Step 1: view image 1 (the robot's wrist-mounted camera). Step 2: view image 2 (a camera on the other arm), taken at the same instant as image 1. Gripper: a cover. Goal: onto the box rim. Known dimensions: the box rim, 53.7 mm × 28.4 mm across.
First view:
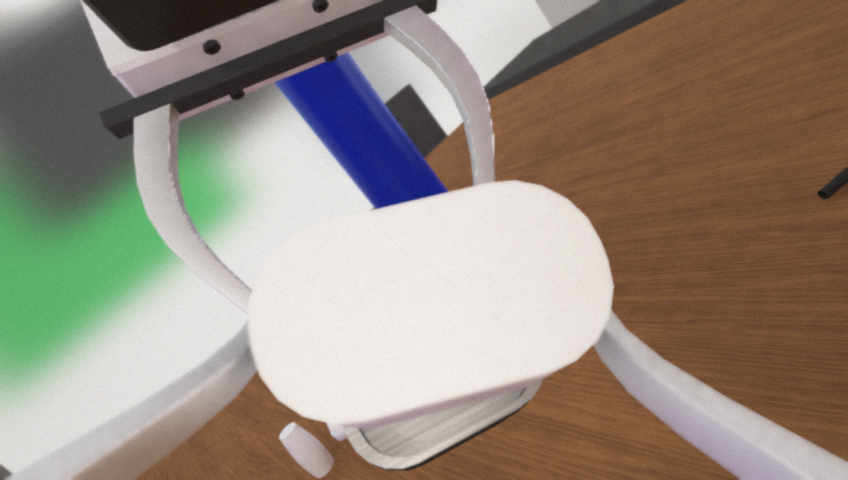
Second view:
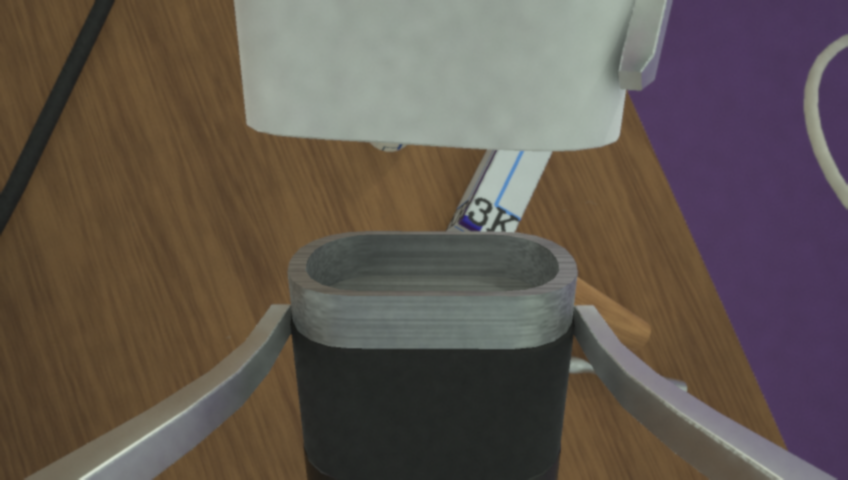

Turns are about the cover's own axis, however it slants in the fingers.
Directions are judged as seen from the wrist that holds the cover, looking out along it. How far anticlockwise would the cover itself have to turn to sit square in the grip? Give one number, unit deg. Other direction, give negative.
-14
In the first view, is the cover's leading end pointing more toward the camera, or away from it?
Away
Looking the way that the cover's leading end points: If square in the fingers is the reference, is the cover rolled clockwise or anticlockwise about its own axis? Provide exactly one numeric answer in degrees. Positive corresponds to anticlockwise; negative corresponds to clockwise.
14
